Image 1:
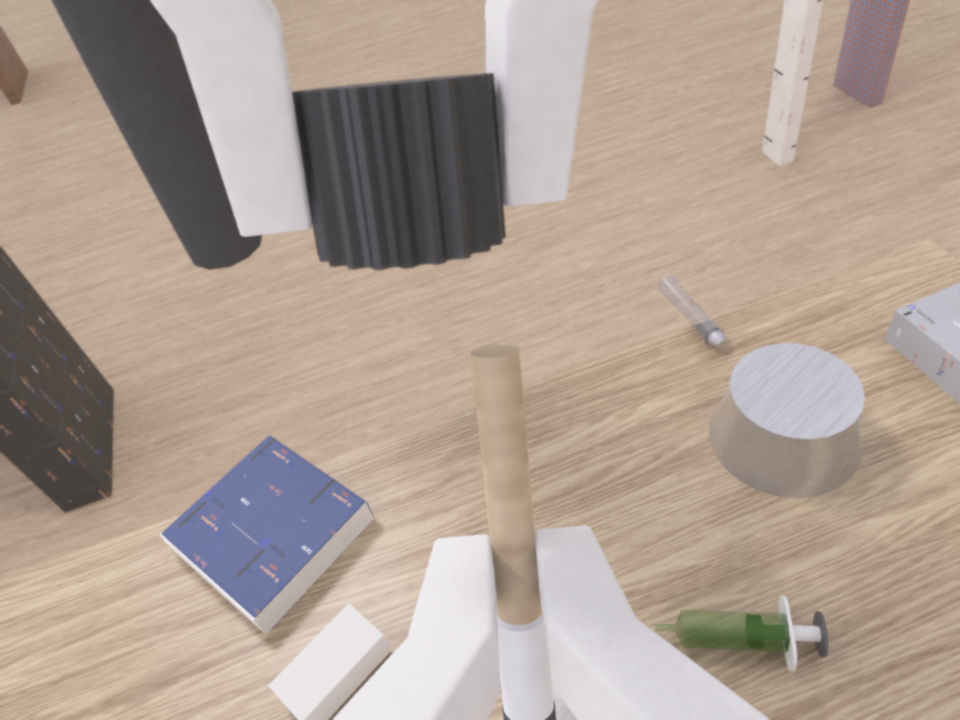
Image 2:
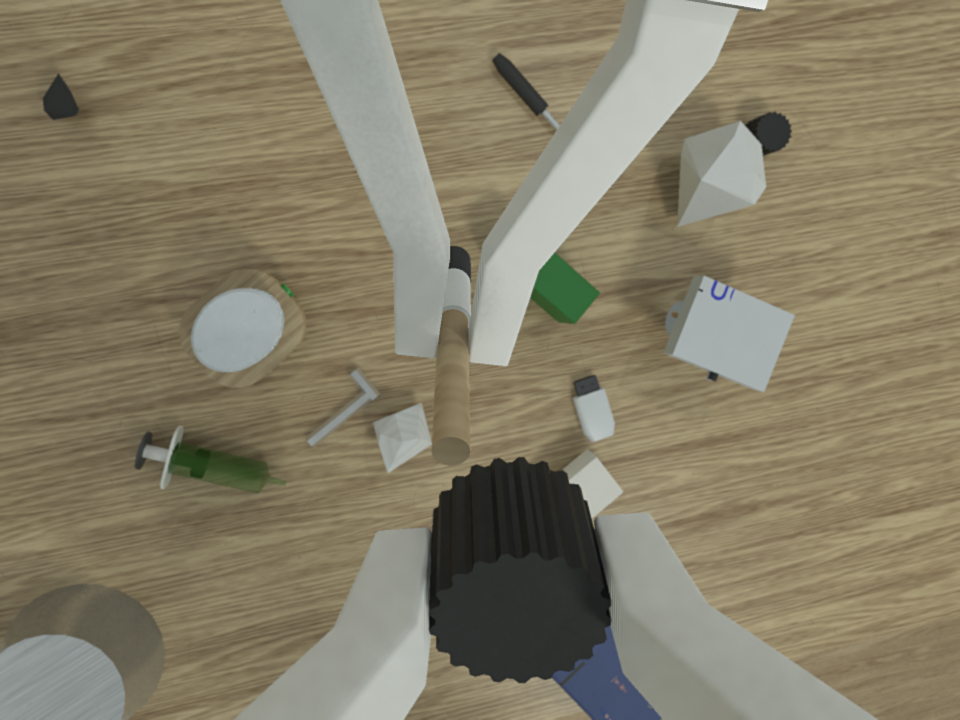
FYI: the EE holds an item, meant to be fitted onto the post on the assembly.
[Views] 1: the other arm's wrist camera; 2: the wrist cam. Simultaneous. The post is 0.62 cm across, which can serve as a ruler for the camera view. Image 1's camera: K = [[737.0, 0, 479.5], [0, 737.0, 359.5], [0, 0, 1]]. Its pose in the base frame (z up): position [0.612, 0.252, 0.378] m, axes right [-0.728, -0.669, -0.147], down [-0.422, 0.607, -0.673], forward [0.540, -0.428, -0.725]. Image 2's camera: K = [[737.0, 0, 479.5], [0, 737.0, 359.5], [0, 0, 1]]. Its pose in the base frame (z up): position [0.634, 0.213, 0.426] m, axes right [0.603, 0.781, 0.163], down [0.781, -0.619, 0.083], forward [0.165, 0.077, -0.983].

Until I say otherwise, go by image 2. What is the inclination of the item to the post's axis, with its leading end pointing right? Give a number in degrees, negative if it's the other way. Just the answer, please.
-1
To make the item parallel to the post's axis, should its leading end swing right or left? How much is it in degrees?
right, 1°
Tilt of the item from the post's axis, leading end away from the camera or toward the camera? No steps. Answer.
away
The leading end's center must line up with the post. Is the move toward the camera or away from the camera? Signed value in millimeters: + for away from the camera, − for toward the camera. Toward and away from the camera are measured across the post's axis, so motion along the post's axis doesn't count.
0
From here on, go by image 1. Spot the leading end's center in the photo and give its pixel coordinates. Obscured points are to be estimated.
(412, 244)
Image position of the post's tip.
(495, 351)
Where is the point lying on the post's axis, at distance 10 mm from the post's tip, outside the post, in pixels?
(487, 273)
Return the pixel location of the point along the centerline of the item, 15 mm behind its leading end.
(396, 115)
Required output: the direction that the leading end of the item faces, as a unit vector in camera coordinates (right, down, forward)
[0.09, 0.92, 0.37]
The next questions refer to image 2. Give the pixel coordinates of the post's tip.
(450, 451)
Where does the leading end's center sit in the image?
(510, 520)
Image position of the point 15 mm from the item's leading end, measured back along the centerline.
(518, 599)
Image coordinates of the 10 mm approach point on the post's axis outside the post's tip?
(450, 497)
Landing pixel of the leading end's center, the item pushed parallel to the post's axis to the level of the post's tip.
(505, 451)
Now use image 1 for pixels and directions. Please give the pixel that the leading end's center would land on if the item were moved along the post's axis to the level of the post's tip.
(426, 359)
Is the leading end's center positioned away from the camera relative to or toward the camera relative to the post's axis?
toward
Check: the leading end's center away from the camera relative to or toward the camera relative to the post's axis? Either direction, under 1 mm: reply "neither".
neither
